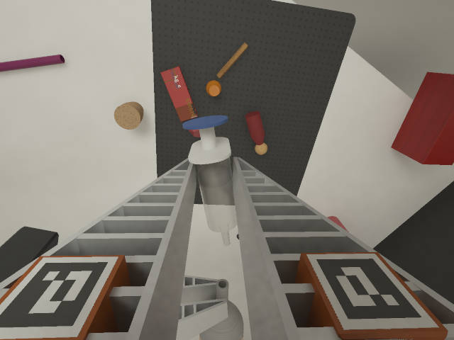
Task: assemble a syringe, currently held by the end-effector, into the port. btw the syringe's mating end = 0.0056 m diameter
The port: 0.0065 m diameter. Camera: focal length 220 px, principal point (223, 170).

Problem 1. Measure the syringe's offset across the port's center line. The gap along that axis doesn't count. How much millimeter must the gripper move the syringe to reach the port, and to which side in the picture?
2 mm to the left
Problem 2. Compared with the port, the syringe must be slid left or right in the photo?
Left
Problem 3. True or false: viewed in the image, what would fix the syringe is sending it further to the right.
False
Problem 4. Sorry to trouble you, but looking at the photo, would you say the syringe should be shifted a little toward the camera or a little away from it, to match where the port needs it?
away
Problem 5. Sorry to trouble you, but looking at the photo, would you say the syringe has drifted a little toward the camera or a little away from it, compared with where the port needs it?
toward
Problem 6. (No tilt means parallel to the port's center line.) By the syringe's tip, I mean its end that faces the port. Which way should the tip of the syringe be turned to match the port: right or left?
Left
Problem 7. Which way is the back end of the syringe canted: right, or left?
It's canted left.
